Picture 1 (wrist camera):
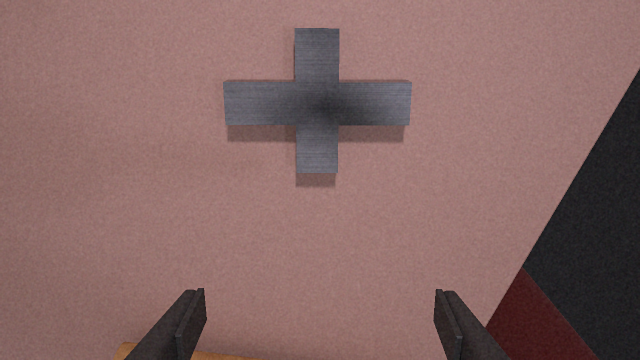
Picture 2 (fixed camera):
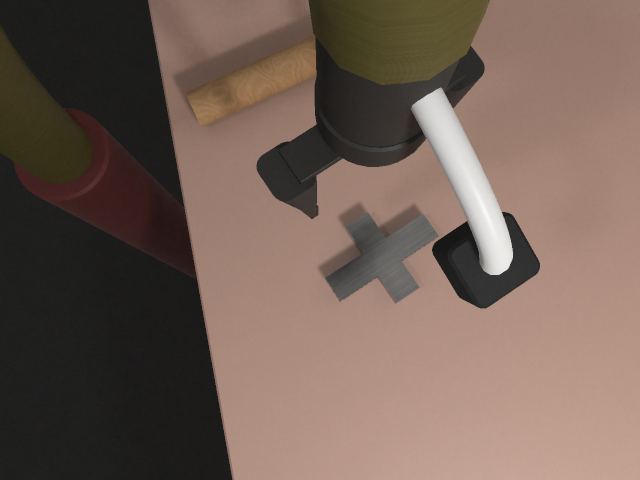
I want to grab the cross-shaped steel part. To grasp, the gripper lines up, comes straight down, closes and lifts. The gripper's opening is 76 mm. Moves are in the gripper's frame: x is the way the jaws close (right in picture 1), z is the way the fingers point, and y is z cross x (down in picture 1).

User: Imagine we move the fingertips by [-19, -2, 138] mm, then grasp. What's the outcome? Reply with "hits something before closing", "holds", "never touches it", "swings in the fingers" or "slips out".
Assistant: slips out

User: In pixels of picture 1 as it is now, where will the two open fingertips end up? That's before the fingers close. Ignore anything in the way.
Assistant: [231, 175] and [354, 175]

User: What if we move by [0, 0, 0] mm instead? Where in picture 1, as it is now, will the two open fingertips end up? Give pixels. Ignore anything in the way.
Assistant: [207, 303] and [435, 304]

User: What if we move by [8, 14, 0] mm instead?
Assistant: [232, 338] and [455, 339]

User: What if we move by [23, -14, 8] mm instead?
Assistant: [275, 255] and [500, 256]

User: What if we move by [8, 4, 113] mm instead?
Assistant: [269, 198] and [403, 198]

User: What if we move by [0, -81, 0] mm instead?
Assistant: [182, 51] and [454, 49]

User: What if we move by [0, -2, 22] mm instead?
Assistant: [220, 265] and [421, 266]

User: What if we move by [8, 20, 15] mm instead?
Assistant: [240, 327] and [442, 328]

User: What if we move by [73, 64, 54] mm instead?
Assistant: [393, 356] and [551, 357]
